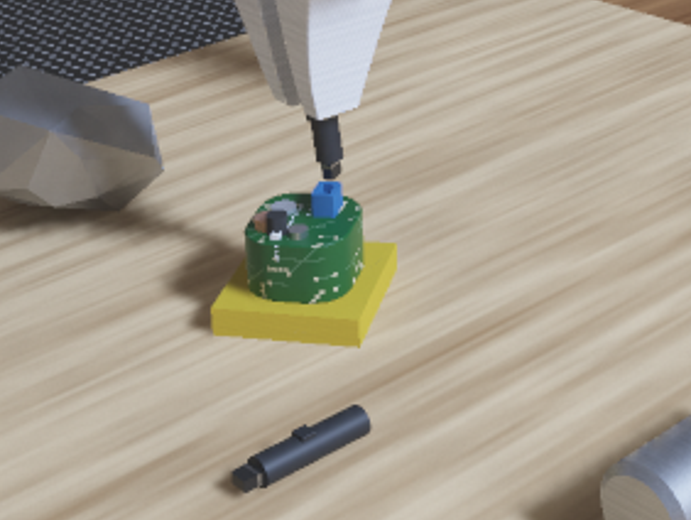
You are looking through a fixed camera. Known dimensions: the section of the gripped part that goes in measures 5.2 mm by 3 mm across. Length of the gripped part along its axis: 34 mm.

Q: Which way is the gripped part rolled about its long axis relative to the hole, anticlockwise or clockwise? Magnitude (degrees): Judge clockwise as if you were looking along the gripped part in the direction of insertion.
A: Can't tell exactly from this view: somewhere between 41° clockwise and 17° anticlockwise. A closer look or another angle would help.
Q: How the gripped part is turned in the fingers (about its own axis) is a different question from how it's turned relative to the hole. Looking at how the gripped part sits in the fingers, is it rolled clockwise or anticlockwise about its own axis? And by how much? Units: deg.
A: Hard to tell from this view: probably between 14° clockwise and 45° anticlockwise. A closer look or another angle would help.
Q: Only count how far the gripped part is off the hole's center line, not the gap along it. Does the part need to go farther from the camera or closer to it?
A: Closer to the camera, by 5.9 mm.
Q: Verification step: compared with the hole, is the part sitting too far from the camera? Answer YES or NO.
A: YES
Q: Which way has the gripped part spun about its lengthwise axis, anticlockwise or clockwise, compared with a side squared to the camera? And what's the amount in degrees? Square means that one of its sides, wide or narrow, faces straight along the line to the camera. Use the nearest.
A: Unclear from this view: somewhere between 84° clockwise and 25° clockwise. A closer look or another angle would help.
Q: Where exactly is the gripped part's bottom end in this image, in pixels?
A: (332, 176)
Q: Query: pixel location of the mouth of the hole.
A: (326, 188)
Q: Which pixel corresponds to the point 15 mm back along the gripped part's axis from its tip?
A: (324, 123)
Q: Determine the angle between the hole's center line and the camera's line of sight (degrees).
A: 65°
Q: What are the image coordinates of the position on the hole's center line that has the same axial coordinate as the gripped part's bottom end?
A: (326, 186)
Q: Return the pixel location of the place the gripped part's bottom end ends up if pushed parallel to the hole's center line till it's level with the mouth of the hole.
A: (332, 178)
